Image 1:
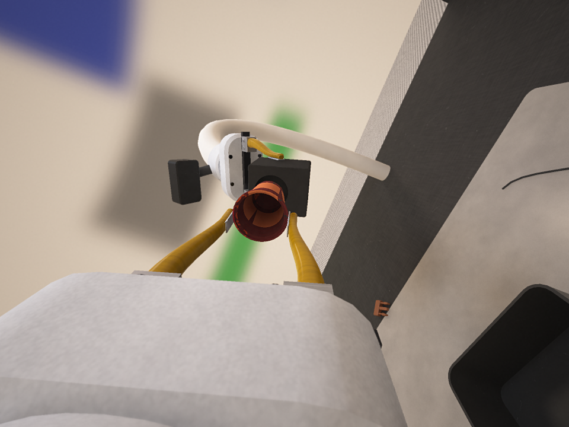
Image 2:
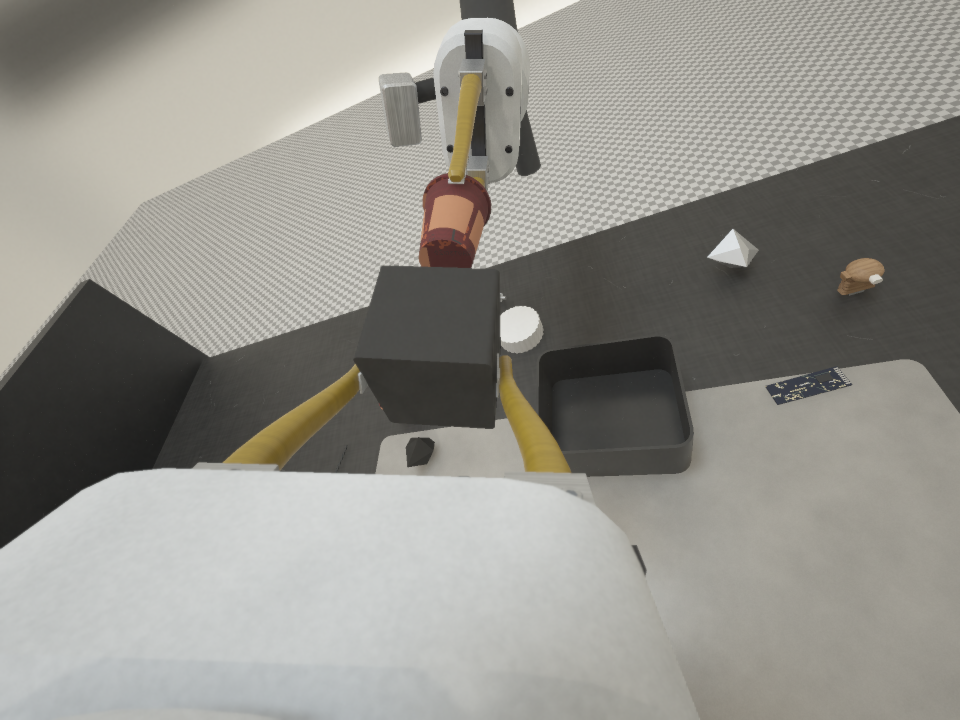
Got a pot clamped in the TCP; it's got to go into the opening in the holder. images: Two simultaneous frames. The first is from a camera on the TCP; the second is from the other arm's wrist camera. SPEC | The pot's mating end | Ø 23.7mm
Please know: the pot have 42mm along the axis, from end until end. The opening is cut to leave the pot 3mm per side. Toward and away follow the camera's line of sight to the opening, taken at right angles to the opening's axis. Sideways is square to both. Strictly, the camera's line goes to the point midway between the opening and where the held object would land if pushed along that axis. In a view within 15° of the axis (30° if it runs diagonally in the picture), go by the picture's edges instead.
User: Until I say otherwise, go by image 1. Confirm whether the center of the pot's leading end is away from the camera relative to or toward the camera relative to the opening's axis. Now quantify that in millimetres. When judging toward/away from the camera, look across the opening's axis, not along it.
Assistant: Toward, 5.1 mm
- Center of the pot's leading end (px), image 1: (268, 195)
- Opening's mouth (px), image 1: (271, 192)
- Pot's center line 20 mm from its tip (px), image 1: (265, 204)
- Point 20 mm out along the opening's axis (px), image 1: (266, 199)
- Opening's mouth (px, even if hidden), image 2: (447, 302)
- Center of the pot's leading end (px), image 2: (445, 261)
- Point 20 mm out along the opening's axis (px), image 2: (453, 265)
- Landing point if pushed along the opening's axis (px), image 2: (437, 305)
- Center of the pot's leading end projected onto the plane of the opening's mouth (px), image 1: (273, 187)
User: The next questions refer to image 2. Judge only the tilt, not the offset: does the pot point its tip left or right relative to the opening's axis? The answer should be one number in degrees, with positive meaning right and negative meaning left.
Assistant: -1
